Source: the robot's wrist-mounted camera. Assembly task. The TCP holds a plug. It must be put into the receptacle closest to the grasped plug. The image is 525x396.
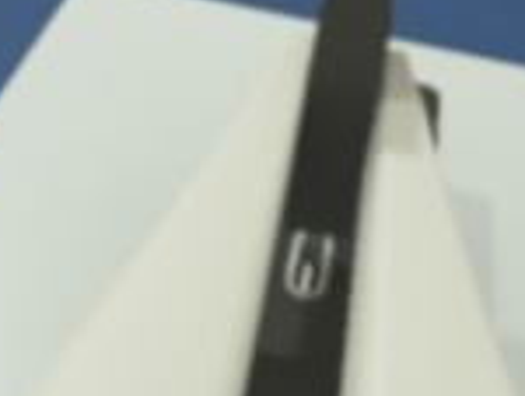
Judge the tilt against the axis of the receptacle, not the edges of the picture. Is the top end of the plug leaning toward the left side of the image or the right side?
Left side
